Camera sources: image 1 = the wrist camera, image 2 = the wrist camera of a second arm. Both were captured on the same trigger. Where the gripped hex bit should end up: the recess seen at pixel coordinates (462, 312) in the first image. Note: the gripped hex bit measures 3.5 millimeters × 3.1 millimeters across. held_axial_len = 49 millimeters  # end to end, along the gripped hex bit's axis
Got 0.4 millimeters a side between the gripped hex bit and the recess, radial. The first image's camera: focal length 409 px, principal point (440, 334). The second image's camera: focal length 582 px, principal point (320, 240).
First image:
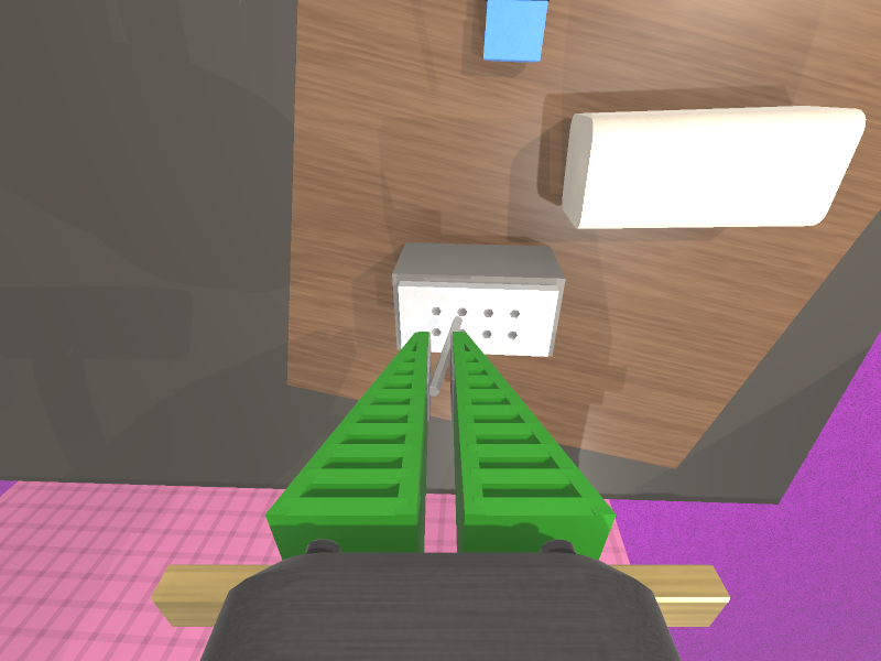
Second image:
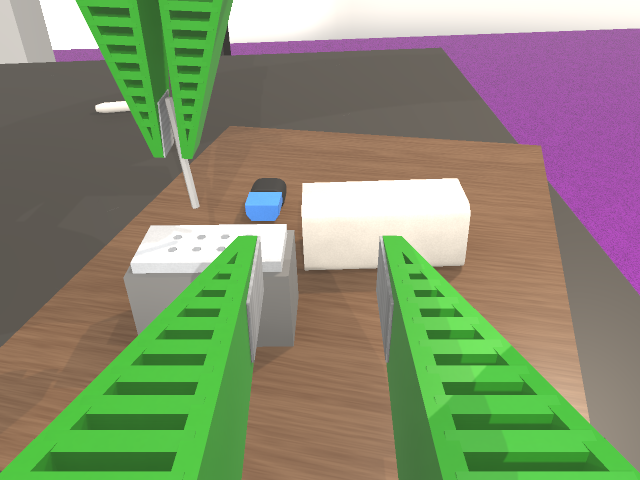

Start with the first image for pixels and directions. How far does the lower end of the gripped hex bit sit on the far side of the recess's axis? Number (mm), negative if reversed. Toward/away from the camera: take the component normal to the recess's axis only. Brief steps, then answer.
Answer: The first image: leading end at (458, 319), recess at (462, 312)
The second image: leading end at (195, 207), recess at (201, 237)
Let g be the gap along the axis, d the offset away from the first image's camera, and s the offset to the right in the first image
s ≈ -1.4 mm
In the first image it looks 3.0 mm out along the axis: 0.47 g + 0.88 d + 0.01 s = 3.0
In the second image it looks 13.4 mm out along the axis: 0.86 g - 0.48 d - 0.16 s = 13.4
Solving: g = 13.3 mm, d = -3.7 mm
So: -3.7
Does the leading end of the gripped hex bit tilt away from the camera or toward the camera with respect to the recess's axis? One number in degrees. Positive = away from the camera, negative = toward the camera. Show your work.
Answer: If it were straight, the gripped hex bit would be seen about 29° from end-on
It's seen about 25° from end-on
Its rear end leans 29 - 25 = 4° toward the camera, so its leading end points away from the camera
So: 4
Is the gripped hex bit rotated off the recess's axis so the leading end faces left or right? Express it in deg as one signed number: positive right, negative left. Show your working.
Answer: Leading end at (458, 319)
30 mm back along its center line: (444, 358)
If it were straight, that would be at (454, 365)
The difference has a component of 10.4 px left
At about 3.15 px/mm, that's 10.4 / 3.15 = 3.3 mm
Its rear end leans asin(3.3 / 30) = 6° that way, so its leading end points right
So: 6
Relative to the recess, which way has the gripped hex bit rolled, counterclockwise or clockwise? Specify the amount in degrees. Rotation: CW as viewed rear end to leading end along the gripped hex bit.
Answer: Can't tell exactly from this view: probably between 23° clockwise and 11° counterclockwise. I'd look again from closer, or from another side.
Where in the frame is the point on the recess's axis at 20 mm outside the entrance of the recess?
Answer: (460, 337)
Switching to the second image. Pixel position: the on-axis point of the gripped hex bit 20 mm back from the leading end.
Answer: (185, 164)
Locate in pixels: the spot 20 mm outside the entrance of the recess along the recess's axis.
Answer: (194, 197)
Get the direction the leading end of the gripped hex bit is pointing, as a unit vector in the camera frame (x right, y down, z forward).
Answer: [0.14, 0.88, 0.45]
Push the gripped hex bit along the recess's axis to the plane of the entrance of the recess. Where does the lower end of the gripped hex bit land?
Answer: (200, 232)
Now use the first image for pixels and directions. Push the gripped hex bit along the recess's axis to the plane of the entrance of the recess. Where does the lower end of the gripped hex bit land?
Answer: (459, 304)
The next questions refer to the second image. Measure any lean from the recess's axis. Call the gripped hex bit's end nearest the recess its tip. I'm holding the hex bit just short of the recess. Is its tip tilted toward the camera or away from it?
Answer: Toward the camera.
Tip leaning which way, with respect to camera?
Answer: Toward the camera.
